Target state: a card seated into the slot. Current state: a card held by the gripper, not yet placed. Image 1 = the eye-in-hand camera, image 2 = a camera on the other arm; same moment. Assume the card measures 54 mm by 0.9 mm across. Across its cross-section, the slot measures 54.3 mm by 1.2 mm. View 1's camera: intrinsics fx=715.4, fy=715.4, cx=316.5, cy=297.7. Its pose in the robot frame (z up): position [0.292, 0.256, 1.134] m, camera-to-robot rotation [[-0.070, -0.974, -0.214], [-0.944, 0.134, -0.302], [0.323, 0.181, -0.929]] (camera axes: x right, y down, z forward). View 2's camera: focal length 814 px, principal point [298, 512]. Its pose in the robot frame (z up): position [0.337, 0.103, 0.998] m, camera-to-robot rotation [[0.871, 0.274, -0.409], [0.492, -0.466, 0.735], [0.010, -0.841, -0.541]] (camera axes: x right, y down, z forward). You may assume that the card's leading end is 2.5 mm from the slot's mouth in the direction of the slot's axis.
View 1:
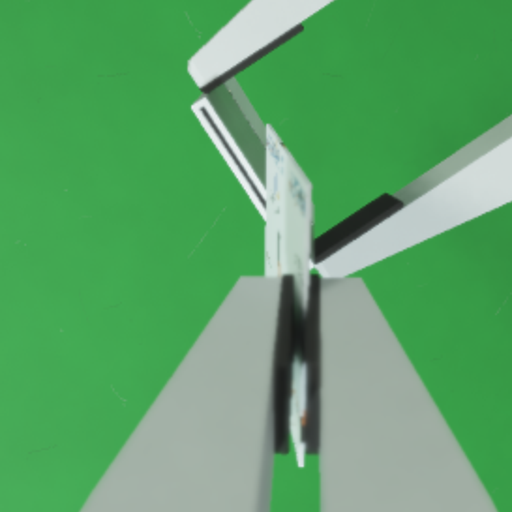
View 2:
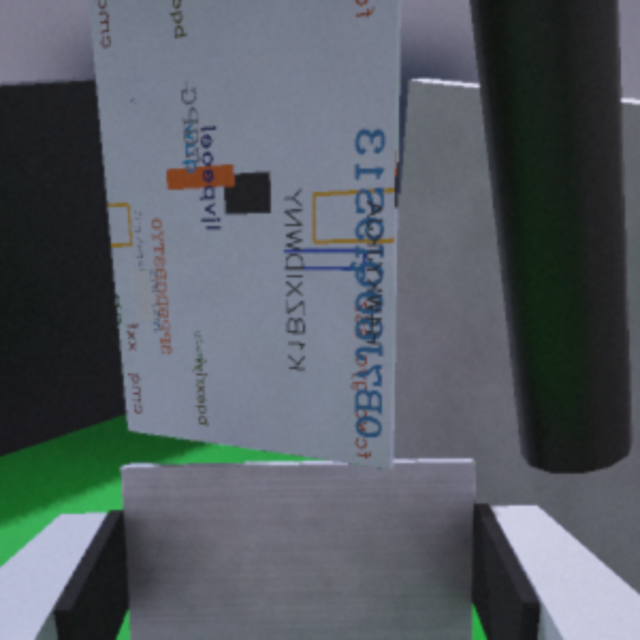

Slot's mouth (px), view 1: [255, 190]
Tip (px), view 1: [267, 219]
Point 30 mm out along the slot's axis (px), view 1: [246, 225]
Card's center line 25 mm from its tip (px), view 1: [274, 242]
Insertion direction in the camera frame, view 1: [0.00, -0.42, 0.91]
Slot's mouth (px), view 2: [297, 462]
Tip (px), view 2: [247, 448]
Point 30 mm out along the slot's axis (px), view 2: [293, 276]
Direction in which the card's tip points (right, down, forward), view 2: [0.02, 0.95, 0.32]
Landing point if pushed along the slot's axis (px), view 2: [247, 463]
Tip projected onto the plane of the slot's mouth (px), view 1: [267, 216]
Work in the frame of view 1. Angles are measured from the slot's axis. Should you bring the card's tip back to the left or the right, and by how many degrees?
The right, 7°
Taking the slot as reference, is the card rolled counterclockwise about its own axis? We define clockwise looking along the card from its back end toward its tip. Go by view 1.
No
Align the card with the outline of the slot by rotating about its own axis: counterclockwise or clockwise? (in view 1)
Counterclockwise
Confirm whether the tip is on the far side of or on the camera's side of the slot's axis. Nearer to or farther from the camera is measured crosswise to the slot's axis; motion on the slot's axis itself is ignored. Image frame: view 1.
Far side
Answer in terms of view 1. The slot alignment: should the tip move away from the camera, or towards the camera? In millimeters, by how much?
6.7 mm towards
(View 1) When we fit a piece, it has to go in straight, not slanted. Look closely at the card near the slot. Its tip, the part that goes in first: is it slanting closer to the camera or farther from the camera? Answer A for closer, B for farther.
B
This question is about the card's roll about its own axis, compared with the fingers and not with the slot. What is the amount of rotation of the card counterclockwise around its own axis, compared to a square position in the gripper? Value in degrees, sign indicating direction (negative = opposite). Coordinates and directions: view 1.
-1
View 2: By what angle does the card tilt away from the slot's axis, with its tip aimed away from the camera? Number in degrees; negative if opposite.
9
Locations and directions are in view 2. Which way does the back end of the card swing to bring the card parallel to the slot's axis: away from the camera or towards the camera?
Away
